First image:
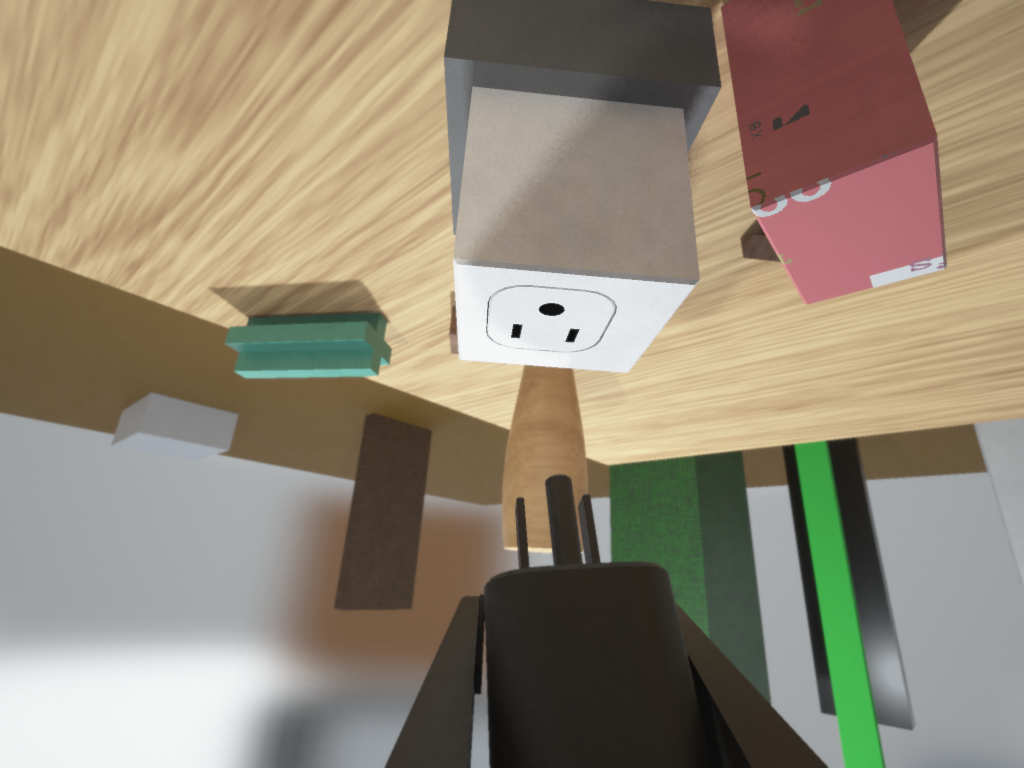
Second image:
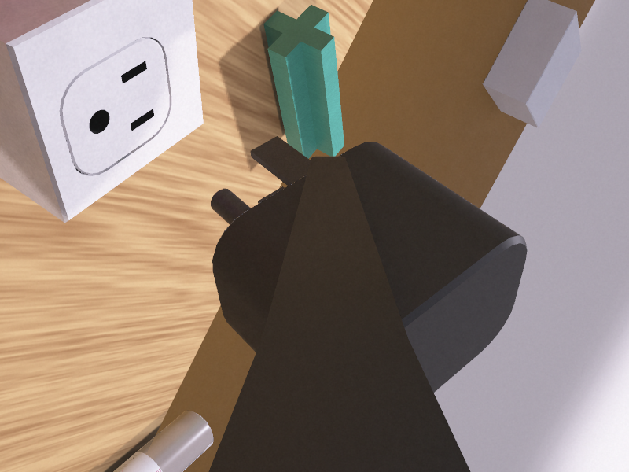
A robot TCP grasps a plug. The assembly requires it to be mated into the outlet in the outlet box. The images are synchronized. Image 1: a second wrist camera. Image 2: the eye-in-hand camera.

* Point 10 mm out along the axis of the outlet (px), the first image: [546, 365]
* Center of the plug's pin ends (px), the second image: [245, 183]
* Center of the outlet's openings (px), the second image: [120, 108]
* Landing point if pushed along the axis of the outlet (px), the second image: [111, 105]
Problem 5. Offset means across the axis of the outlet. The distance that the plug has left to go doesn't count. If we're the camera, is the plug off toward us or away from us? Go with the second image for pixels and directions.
toward us
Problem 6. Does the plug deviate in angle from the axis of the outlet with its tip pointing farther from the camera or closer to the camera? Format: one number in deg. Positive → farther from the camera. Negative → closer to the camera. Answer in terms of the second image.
12
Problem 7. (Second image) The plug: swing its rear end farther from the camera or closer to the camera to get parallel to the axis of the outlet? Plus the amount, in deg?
12° farther
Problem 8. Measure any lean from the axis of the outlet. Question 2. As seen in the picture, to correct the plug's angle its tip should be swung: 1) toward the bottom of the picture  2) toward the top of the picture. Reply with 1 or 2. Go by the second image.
1
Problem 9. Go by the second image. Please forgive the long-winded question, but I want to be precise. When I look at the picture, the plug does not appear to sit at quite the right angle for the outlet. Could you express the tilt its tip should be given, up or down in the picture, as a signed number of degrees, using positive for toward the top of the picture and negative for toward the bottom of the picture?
-7°
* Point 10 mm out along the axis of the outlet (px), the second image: [154, 127]
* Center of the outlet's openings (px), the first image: [547, 323]
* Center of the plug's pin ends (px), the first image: [554, 491]
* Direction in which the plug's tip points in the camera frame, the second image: [-0.65, -0.53, 0.55]
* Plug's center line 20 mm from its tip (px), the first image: [567, 605]
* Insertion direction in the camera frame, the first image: [0.05, -0.93, 0.36]
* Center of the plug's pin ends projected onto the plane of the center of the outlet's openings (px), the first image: [558, 319]
